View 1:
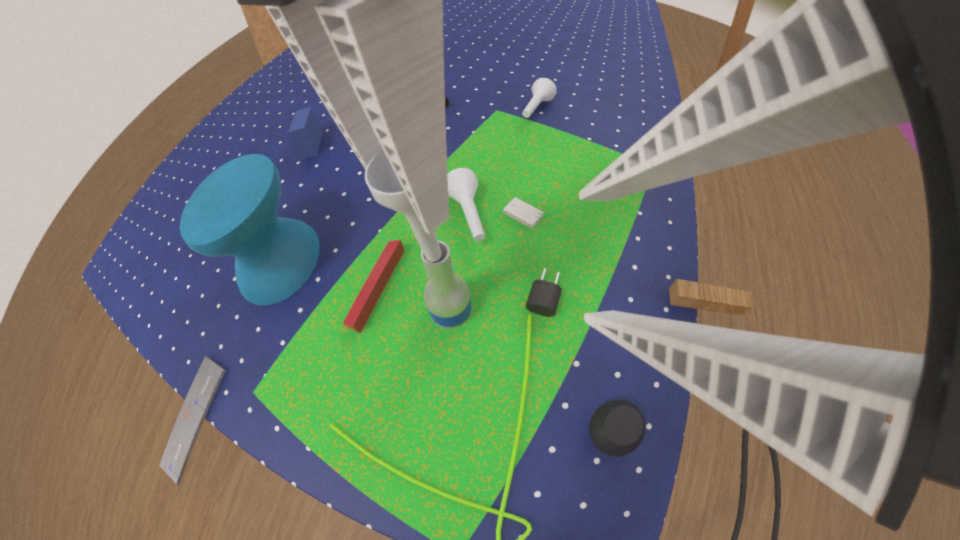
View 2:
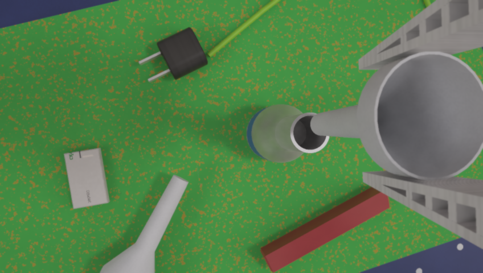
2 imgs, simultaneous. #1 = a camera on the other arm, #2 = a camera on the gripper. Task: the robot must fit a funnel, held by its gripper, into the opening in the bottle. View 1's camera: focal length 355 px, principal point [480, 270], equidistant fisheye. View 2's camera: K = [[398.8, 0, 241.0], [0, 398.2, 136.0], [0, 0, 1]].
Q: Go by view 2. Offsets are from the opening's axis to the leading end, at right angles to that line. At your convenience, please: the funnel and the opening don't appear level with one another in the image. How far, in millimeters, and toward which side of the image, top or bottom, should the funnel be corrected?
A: Toward the bottom, 3.7 mm

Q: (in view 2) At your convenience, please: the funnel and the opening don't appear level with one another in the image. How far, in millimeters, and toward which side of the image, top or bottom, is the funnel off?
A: Toward the top, 3.7 mm

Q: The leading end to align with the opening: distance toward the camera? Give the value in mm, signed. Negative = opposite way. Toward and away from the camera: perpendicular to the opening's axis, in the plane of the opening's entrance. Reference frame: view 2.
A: 4.0

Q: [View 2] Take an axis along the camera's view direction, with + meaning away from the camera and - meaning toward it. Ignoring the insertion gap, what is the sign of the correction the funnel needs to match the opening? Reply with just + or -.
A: -

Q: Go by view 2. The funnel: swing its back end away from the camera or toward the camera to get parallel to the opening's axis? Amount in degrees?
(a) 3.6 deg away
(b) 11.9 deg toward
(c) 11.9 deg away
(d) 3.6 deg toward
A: d

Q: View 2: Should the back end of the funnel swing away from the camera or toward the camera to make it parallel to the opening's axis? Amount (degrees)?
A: Toward, 3.6 deg

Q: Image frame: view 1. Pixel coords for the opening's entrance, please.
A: [435, 252]

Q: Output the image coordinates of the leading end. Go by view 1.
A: [433, 254]

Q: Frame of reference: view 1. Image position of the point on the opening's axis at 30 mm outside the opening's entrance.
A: [428, 224]

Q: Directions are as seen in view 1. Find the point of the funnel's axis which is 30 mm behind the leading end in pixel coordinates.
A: [423, 228]

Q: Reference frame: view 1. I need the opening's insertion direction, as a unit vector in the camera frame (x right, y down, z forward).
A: [0.04, 0.52, 0.85]

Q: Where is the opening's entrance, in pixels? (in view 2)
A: [310, 132]

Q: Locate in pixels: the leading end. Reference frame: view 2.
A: [321, 124]

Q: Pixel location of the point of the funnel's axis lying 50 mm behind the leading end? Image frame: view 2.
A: [375, 120]

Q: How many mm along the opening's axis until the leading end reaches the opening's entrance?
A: 5.3 mm

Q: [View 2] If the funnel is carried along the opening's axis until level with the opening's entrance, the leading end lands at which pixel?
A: [317, 124]

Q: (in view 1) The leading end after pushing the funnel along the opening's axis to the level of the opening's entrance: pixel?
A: [434, 259]

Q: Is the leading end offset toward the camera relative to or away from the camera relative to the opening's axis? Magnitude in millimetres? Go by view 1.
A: Toward, 5.2 mm

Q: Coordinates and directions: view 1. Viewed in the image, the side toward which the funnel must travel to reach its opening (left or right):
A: Right
